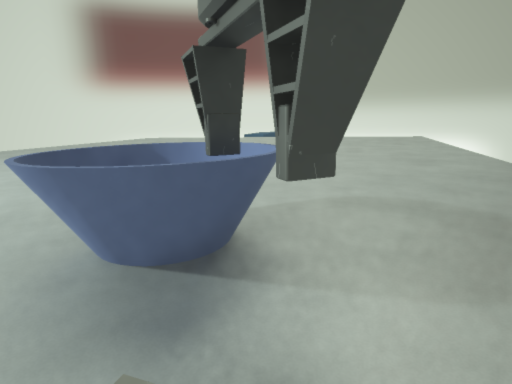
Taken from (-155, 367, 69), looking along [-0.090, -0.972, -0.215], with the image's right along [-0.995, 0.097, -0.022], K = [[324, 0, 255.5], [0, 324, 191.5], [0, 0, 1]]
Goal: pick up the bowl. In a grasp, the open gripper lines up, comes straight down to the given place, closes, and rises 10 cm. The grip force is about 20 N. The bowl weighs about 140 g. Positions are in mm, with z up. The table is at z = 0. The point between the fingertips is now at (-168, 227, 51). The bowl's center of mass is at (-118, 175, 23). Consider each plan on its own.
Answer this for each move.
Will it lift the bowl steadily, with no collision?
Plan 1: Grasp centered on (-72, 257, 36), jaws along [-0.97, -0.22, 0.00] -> No
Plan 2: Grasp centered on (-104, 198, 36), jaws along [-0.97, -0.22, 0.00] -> No
